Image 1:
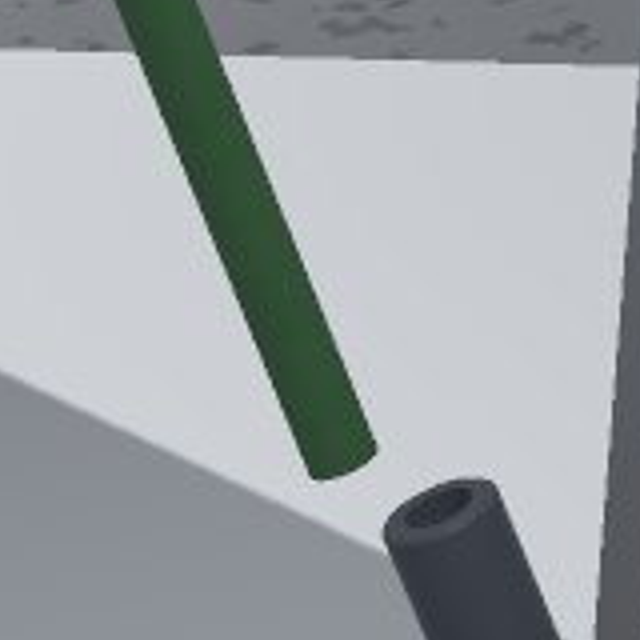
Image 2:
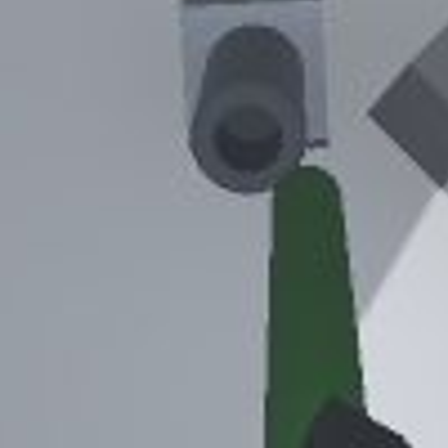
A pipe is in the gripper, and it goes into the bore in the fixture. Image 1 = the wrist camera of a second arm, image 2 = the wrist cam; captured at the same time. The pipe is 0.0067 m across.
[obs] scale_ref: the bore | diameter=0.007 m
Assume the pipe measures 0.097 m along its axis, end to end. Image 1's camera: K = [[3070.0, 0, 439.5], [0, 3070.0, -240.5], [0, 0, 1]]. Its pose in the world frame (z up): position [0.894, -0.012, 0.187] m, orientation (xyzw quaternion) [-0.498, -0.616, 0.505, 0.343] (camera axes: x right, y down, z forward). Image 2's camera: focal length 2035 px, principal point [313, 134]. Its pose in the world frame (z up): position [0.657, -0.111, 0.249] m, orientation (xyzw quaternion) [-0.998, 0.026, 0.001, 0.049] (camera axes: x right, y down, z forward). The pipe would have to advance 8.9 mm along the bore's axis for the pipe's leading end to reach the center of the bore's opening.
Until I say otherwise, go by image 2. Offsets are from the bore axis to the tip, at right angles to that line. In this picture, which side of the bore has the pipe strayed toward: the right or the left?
It has strayed toward the right.
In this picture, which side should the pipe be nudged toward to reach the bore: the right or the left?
It should be nudged toward the left.
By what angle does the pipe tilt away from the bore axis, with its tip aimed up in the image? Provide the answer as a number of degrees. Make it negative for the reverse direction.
-0.9
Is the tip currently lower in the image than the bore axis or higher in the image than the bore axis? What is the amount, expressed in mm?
4.0 mm lower
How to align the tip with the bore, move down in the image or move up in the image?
Up
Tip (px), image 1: [343, 461]
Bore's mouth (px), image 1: [438, 507]
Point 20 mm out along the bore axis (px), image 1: [357, 315]
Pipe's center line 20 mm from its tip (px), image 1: [263, 264]
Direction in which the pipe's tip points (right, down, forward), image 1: [0.36, 0.92, 0.16]
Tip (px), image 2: [306, 199]
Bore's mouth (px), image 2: [248, 138]
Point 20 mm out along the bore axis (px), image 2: [243, 186]
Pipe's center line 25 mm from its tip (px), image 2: [309, 267]
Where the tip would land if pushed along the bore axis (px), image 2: [306, 177]
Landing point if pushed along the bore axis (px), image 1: [380, 547]
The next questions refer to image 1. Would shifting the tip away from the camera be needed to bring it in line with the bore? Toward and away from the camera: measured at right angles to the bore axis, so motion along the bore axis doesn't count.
Yes
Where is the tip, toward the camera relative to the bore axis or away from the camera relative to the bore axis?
Toward
